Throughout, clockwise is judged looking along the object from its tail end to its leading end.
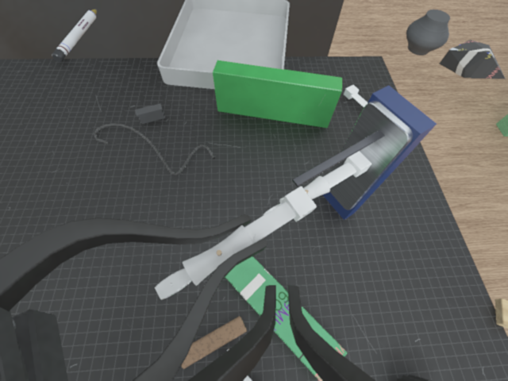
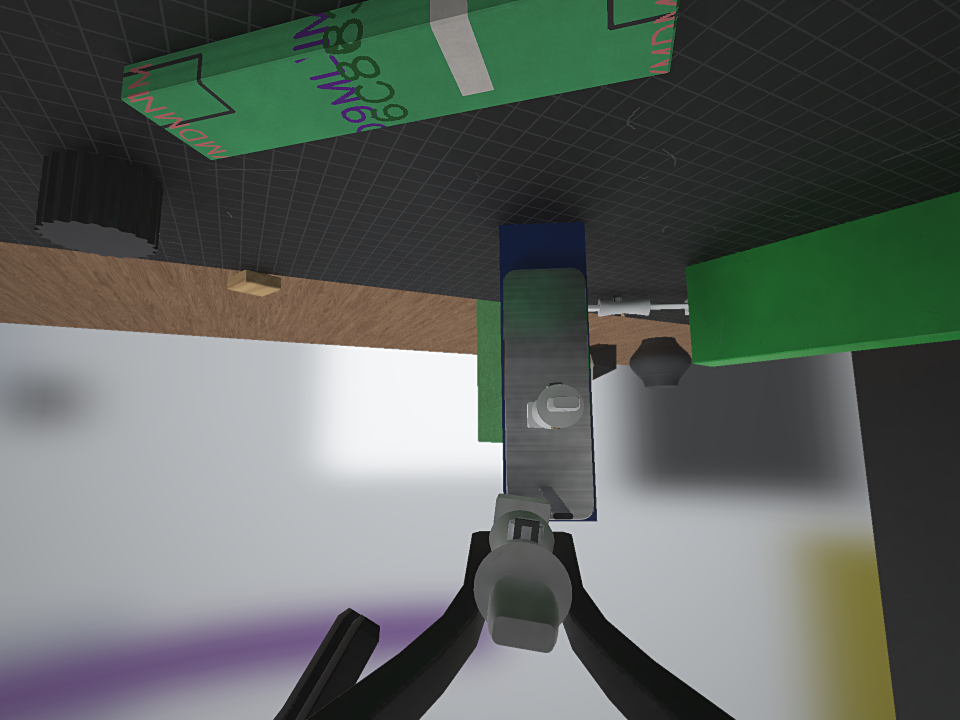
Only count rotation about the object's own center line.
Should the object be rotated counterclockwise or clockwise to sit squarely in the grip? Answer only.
counterclockwise
